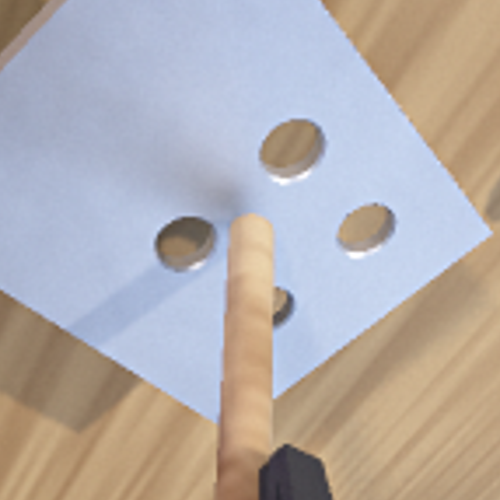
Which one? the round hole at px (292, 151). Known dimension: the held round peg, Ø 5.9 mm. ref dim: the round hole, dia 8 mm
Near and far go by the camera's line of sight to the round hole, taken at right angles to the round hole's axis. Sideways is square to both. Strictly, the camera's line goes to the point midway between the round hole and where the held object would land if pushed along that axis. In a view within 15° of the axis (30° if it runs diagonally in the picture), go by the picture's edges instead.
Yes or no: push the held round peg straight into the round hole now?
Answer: No. Tilt the held round peg's back end 16° right and 7° away from the camera, pivoting on its leading end. Shift the held round peg 9 mm right and 6 mm toward the camera. Then slide it straight in.
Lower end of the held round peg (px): [251, 231]
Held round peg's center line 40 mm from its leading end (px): [244, 475]
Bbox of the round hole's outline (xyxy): [261, 122, 323, 180]
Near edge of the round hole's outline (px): [281, 126]
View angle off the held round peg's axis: 38°
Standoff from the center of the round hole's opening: 3 mm
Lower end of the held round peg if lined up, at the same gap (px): [299, 165]
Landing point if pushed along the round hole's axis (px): [245, 217]
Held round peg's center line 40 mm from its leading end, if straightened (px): [353, 466]
